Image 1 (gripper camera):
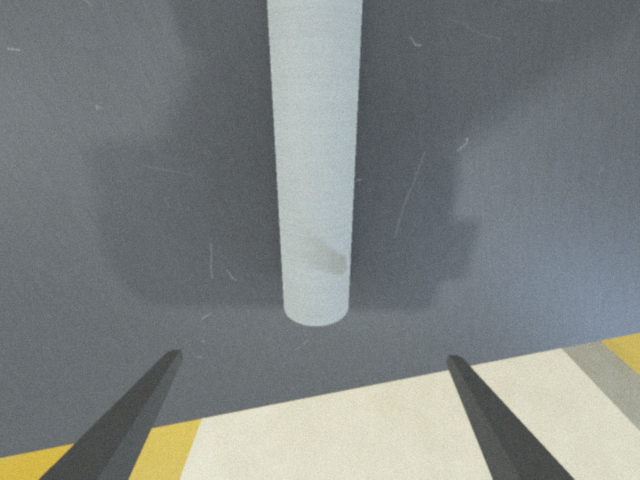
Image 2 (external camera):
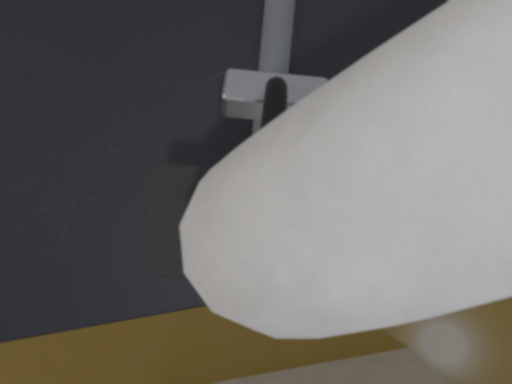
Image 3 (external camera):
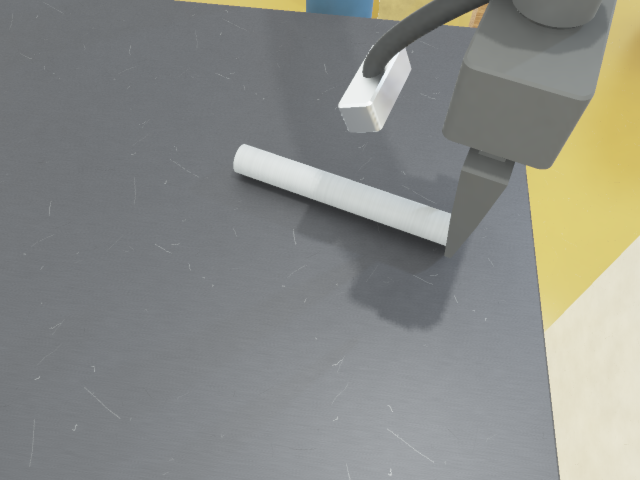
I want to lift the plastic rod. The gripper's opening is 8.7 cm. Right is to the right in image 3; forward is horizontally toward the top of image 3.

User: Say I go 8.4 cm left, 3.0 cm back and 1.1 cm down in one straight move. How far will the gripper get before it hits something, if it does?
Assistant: All the way
